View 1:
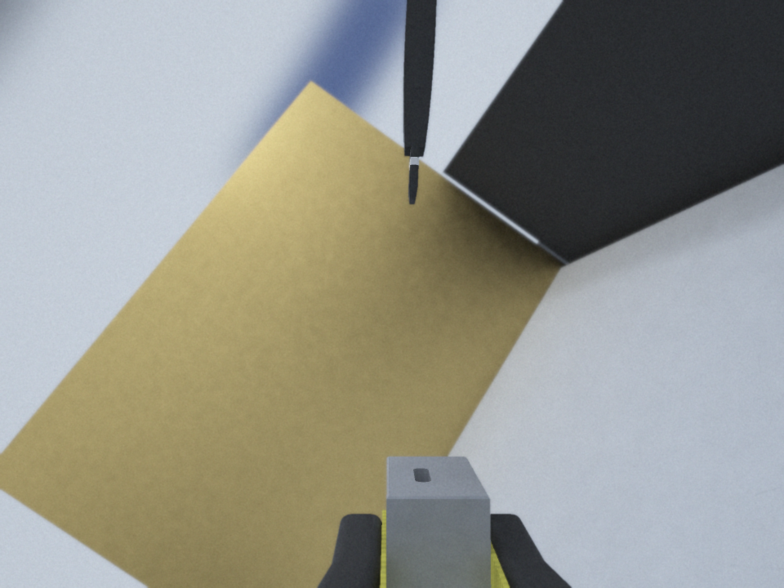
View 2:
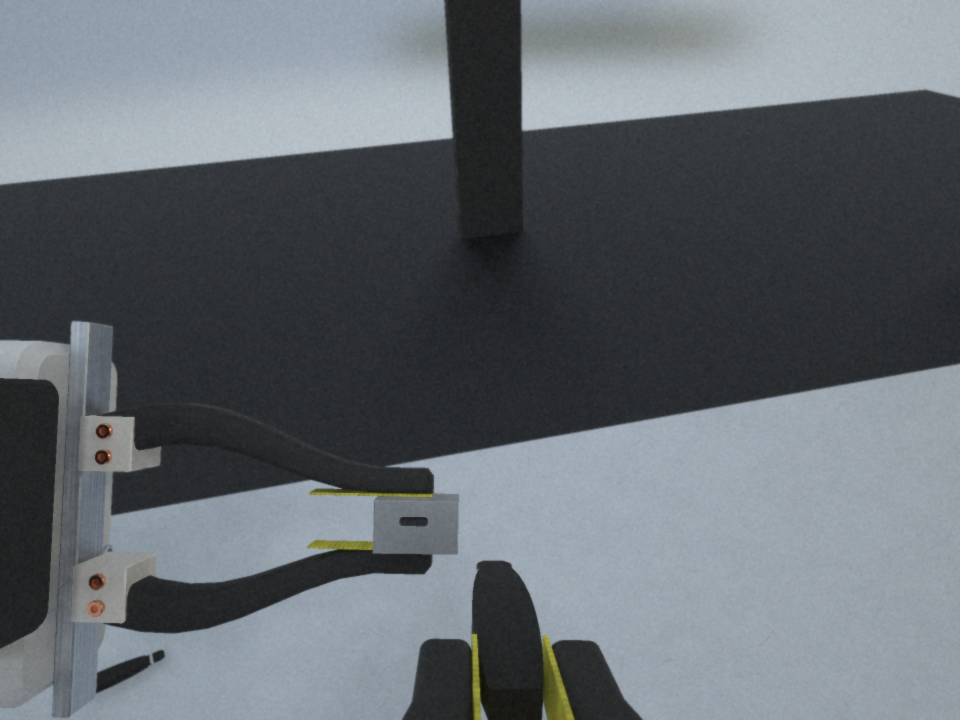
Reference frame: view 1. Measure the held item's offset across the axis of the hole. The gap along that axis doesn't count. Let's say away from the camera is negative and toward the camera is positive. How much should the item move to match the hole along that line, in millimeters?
+22 mm
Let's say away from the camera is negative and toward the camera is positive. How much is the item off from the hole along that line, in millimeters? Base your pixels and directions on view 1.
-22 mm
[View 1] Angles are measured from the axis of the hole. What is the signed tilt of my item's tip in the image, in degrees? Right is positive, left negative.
-3°
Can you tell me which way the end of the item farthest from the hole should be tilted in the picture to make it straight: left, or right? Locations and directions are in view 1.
Left
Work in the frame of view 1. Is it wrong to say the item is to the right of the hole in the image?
Yes
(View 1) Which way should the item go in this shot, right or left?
It should go right.
